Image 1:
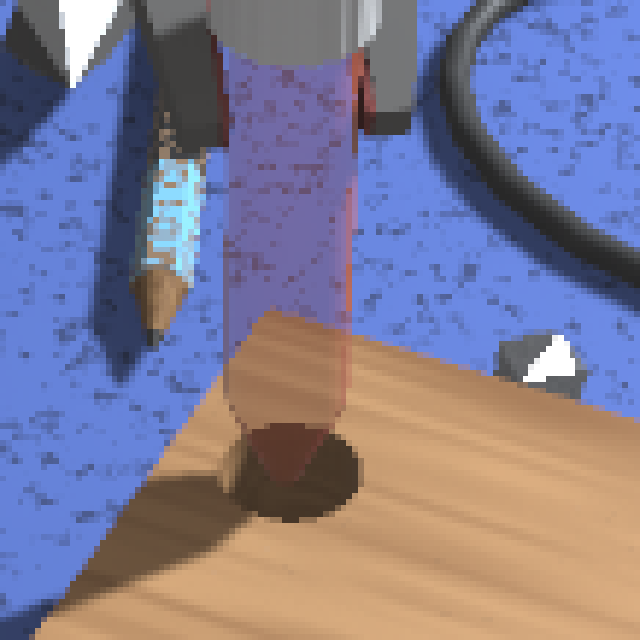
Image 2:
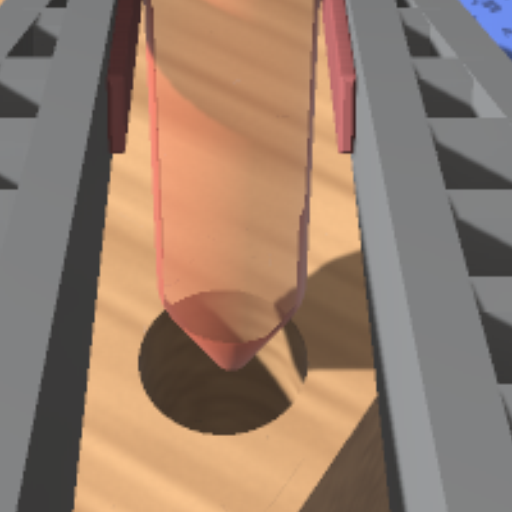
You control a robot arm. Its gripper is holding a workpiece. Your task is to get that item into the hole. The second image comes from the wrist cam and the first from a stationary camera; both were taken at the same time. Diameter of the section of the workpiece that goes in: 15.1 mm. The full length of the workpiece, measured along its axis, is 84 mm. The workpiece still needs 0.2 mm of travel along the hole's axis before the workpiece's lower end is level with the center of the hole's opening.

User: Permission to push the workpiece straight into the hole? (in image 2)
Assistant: Yes. It's lined up and straight, so slide it straight in.
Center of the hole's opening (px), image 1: (290, 471)
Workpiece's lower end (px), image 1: (284, 474)
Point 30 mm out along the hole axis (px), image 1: (295, 287)
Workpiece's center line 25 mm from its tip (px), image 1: (287, 322)
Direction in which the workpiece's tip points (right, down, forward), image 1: [-0.02, 0.76, 0.65]
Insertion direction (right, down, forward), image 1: [-0.02, 0.76, 0.65]
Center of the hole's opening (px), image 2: (223, 360)
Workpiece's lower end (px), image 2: (231, 354)
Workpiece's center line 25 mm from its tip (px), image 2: (231, 210)
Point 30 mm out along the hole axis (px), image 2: (221, 183)
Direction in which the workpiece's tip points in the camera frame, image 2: [0.00, 0.71, 0.71]
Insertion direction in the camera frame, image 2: [0.00, 0.71, 0.71]
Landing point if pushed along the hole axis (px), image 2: (231, 355)
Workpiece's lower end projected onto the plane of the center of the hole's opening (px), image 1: (284, 474)
